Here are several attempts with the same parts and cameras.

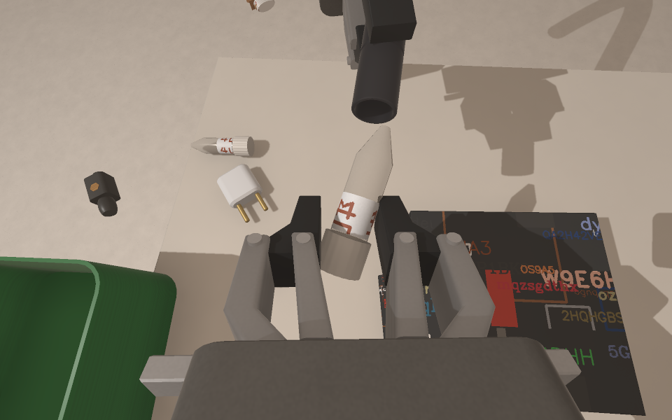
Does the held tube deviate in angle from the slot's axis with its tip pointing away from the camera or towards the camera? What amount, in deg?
towards, 13°
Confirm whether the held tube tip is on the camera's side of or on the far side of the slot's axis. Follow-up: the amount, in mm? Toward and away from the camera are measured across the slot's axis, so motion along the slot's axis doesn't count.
camera's side, 6.0 mm

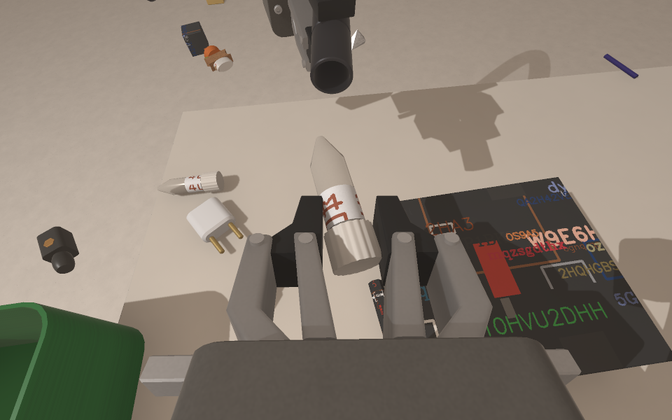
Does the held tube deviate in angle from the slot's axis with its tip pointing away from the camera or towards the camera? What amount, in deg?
towards, 1°
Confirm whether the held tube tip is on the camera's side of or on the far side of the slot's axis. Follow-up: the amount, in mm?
far side, 11.9 mm

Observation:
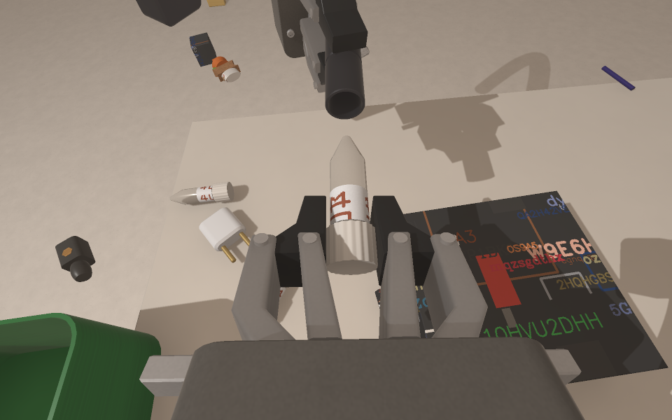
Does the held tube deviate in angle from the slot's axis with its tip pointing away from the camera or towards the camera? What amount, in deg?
0°
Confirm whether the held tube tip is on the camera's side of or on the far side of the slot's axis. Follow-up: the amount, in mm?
0.0 mm

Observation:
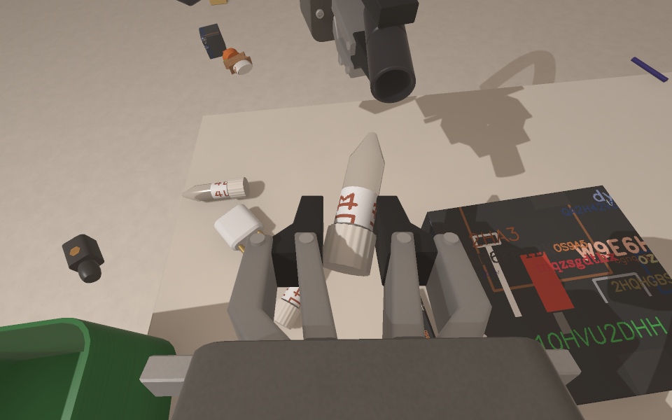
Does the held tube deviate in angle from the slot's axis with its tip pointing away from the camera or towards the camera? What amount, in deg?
towards, 4°
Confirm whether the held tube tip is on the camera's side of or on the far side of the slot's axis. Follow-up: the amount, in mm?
far side, 8.5 mm

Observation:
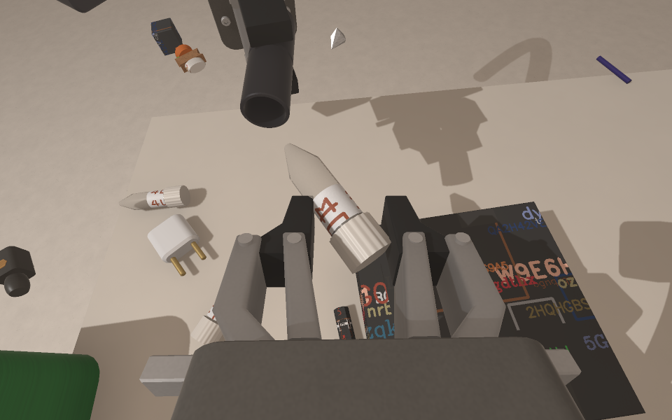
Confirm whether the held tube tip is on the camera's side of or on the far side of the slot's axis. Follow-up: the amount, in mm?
far side, 11.8 mm

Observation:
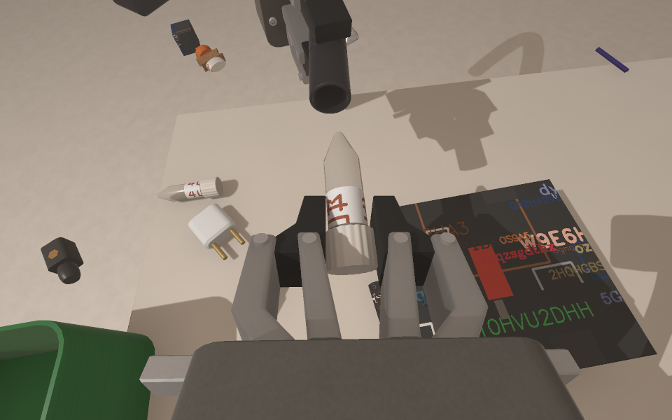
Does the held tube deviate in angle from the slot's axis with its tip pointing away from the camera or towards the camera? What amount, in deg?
towards, 3°
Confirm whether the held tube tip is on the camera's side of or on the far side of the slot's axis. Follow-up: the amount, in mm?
far side, 1.7 mm
